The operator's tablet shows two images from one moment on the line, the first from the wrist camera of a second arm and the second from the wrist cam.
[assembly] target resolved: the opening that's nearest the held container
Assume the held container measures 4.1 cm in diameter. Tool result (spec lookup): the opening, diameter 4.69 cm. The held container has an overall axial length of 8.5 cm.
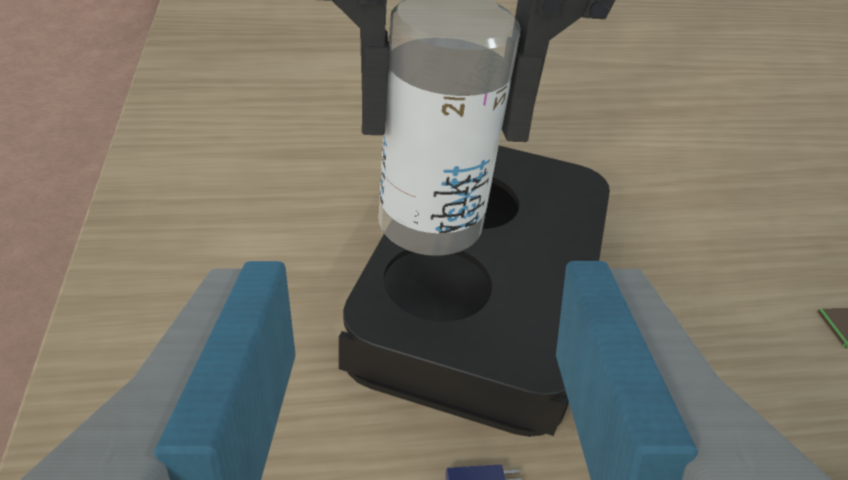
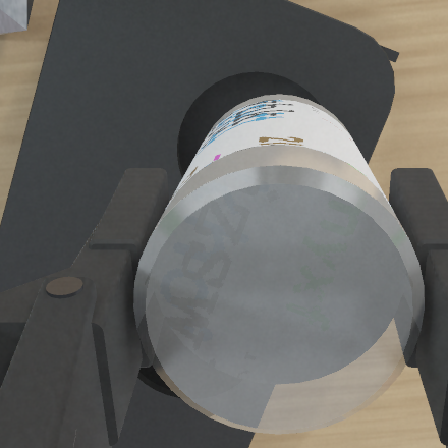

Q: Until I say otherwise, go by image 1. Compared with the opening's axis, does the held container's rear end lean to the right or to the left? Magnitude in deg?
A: 0°
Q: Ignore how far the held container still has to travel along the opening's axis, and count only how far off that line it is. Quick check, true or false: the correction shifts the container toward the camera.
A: False
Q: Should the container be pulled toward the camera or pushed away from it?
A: pushed
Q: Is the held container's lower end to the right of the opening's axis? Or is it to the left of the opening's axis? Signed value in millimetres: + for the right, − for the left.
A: -6.4
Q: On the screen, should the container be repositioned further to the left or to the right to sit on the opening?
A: It should be repositioned further to the right.
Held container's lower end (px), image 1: (430, 223)
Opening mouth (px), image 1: (438, 280)
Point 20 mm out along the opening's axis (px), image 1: (443, 245)
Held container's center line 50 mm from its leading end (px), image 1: (444, 113)
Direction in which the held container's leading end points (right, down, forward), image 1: [-0.09, 0.75, 0.65]
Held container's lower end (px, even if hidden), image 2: (278, 176)
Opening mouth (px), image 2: (256, 153)
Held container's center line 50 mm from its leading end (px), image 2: (278, 236)
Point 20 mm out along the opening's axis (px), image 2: (254, 168)
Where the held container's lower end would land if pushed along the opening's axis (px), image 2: (278, 151)
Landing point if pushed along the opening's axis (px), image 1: (422, 281)
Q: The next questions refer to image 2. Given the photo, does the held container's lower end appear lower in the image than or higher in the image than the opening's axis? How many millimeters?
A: Higher, 0.6 mm
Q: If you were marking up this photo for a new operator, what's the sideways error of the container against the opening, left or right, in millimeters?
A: Right, 6.5 mm
